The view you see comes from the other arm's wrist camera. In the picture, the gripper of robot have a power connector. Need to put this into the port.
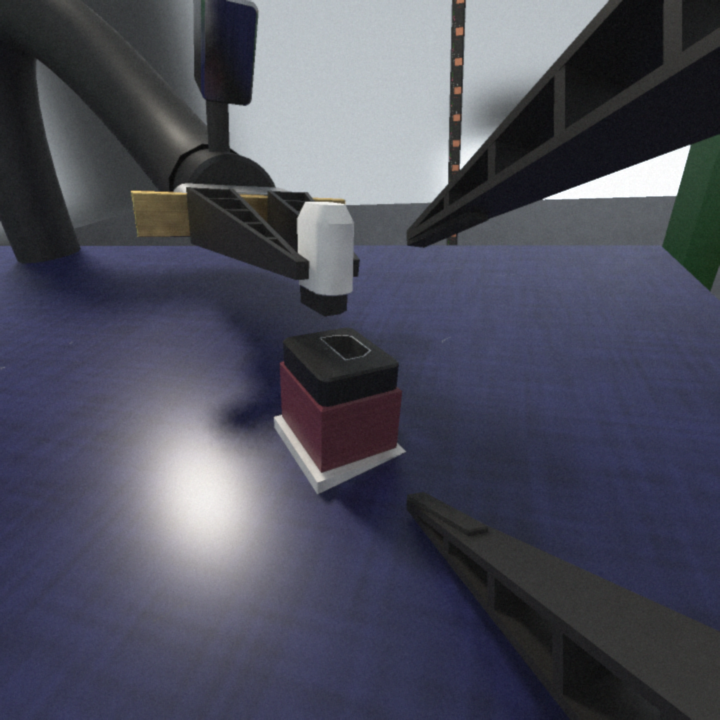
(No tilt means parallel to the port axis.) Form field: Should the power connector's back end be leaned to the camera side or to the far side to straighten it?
The back end should be leaned 3° to the camera side.
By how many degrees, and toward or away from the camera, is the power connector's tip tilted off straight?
3 degrees, toward the camera.
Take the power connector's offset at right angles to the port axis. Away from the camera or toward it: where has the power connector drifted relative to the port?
Away from it
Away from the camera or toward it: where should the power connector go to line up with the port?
Toward it
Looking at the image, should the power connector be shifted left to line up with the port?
No
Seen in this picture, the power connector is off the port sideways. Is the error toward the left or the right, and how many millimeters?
Toward the left, 8.9 mm
